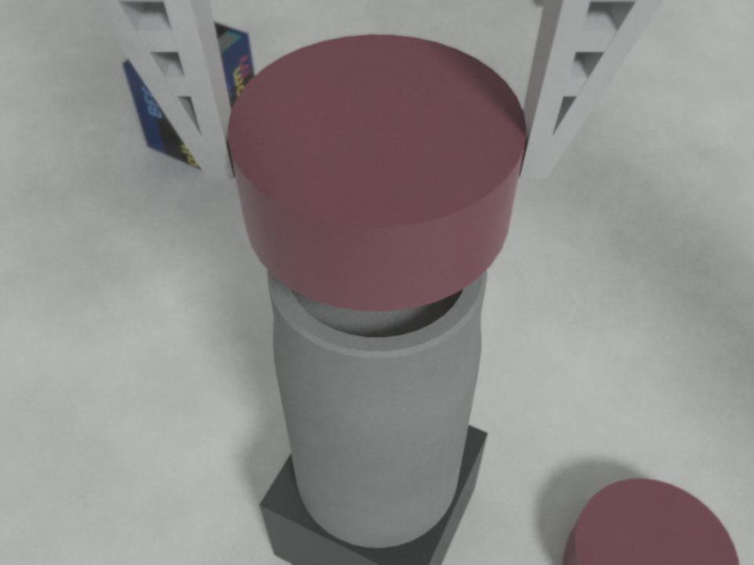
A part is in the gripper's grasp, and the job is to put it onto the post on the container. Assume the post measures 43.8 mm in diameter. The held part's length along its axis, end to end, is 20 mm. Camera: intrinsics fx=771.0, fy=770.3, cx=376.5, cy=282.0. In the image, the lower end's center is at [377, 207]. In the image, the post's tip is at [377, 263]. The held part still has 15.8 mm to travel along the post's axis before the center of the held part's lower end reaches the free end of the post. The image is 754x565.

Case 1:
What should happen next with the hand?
It's lined up and straight, so slide it straight on.
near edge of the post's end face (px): [377, 351]
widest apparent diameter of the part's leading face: 264 px
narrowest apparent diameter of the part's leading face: 189 px
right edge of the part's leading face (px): [508, 207]
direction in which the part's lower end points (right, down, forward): [0.00, 0.63, 0.78]
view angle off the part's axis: 45°
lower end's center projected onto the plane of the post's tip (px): [377, 263]
